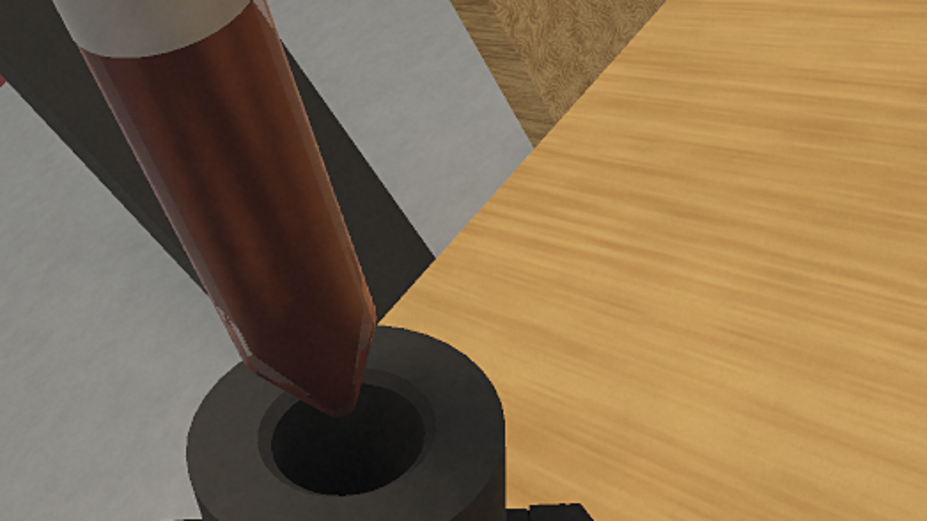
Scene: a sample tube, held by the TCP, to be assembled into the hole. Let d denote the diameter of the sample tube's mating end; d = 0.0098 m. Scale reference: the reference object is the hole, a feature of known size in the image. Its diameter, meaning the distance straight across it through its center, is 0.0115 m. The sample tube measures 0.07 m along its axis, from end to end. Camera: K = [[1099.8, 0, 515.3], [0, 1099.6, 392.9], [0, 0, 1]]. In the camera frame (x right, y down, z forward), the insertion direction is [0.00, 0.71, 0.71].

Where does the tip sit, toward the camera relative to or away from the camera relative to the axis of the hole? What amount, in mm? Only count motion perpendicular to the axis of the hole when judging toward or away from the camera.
away, 1.9 mm
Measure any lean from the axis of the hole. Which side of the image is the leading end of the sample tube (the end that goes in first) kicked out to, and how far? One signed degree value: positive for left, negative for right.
-9°
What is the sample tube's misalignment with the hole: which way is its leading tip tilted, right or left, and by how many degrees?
Right, 9 degrees
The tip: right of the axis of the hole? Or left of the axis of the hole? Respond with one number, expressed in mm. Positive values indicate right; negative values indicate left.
-0.2
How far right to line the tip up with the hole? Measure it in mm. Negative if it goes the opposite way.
0.2
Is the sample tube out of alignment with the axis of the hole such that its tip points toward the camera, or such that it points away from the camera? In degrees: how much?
away, 5°
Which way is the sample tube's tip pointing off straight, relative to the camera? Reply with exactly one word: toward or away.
away
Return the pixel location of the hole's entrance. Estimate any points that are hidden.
(347, 428)
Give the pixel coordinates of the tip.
(340, 404)
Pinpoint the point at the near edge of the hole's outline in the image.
(356, 486)
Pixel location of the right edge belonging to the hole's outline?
(423, 416)
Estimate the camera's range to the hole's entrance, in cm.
8.3 cm
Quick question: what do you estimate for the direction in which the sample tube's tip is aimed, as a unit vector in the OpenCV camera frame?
[0.14, 0.61, 0.78]
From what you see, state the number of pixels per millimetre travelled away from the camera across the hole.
9.7
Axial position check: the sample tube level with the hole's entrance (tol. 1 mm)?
yes
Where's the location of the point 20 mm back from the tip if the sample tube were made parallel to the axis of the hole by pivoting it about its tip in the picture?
(304, 179)
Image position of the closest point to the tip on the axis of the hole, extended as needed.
(346, 421)
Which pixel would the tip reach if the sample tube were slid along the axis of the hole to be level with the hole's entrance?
(341, 411)
